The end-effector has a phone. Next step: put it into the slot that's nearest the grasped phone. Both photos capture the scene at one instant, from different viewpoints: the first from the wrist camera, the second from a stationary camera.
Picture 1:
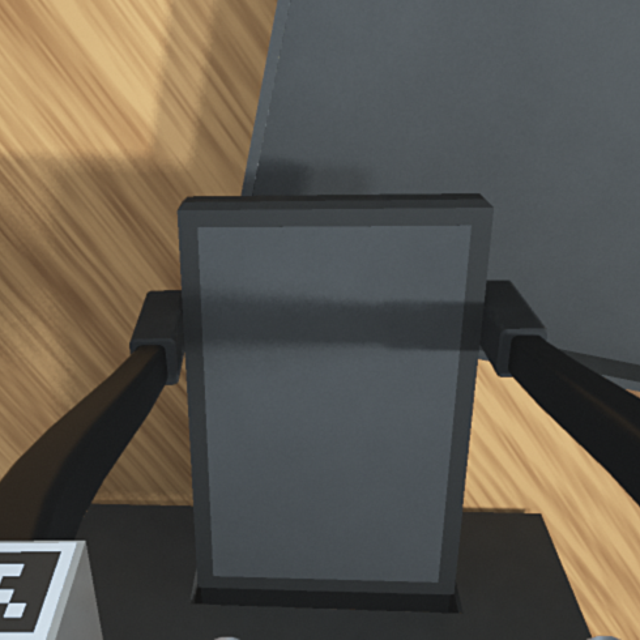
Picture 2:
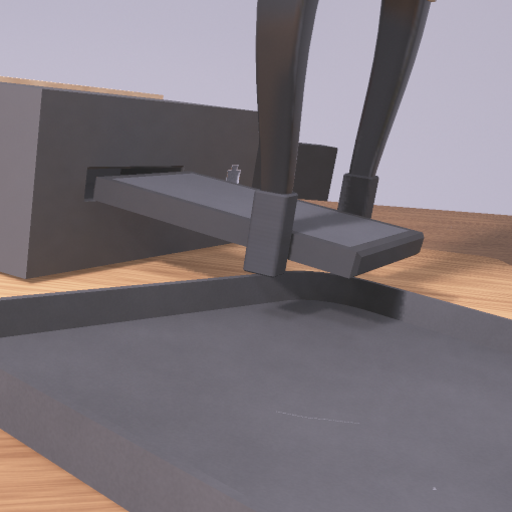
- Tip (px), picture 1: (323, 583)
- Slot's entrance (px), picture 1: (323, 589)
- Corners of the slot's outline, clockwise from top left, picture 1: (199, 570), (451, 578), (459, 610), (193, 601)
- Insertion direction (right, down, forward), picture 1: [0.05, 0.90, 0.43]
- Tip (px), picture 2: (142, 183)
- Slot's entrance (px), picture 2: (138, 182)
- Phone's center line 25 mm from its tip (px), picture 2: (197, 199)
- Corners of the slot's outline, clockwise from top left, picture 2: (88, 169), (183, 167), (179, 193), (85, 199)
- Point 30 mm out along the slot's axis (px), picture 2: (205, 195)
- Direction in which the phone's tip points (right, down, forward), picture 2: [-0.78, -0.34, 0.52]
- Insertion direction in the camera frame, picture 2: [-0.80, -0.27, 0.53]
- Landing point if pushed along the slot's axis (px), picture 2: (138, 182)
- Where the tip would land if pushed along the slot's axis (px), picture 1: (323, 589)
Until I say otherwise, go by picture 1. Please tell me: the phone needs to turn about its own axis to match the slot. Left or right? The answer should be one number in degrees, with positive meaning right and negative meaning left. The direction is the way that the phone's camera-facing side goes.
-1
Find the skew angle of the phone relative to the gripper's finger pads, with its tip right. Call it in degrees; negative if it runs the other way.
-1
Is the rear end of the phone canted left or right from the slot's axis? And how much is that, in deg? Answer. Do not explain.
1 degree right
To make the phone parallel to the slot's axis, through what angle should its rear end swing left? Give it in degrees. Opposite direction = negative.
1
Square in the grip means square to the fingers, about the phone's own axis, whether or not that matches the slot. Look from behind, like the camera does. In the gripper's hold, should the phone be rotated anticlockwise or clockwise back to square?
It should be rotated anticlockwise by 2 degrees.
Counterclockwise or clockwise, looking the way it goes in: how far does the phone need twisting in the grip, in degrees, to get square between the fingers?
counterclockwise, 2 degrees
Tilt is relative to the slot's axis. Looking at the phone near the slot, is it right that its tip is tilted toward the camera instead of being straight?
Yes
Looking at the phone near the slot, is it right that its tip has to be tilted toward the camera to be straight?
No
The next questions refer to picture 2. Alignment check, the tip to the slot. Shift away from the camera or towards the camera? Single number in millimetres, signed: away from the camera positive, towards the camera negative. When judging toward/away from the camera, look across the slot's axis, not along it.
-0.1
